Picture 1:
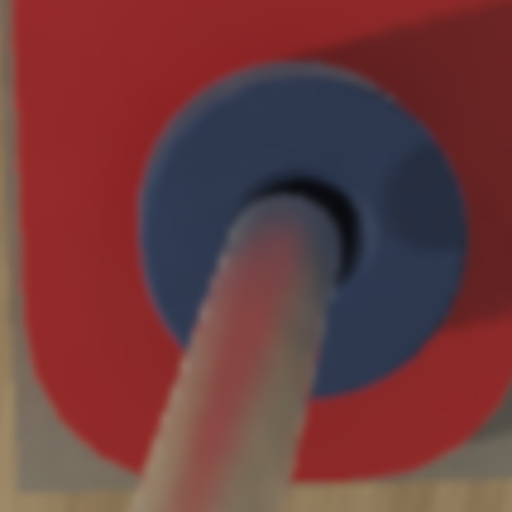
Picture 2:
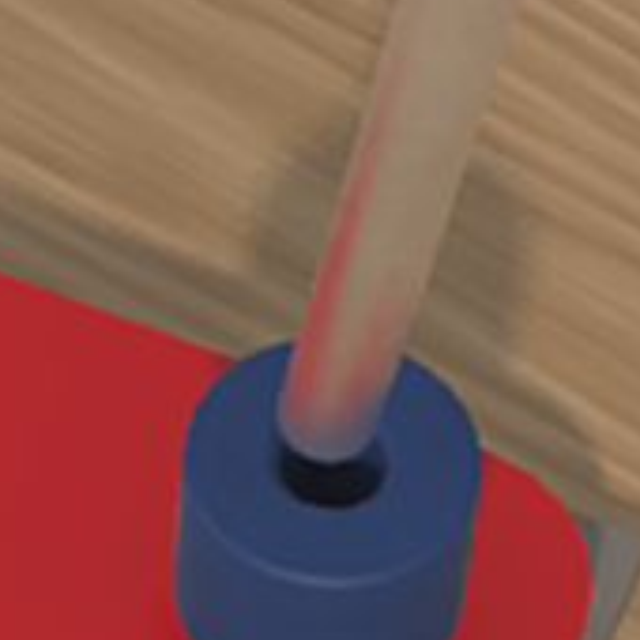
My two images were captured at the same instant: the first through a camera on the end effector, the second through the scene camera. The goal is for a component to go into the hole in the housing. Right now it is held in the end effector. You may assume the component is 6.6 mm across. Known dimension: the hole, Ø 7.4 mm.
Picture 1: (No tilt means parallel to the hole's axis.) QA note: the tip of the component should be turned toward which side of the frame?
Left
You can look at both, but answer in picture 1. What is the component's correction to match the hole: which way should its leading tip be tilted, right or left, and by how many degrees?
Left, 6.4 degrees
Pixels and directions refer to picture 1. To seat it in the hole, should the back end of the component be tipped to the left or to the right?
right
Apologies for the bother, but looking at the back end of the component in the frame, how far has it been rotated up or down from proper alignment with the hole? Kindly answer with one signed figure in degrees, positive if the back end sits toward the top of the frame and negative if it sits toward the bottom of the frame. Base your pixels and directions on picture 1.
-7.6°
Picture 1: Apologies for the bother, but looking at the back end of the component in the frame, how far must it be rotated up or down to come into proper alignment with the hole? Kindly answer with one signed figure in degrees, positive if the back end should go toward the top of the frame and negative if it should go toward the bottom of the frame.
+7.6°
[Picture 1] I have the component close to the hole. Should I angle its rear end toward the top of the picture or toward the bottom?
Top
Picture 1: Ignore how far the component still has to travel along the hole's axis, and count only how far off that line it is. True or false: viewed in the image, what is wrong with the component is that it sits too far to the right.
False
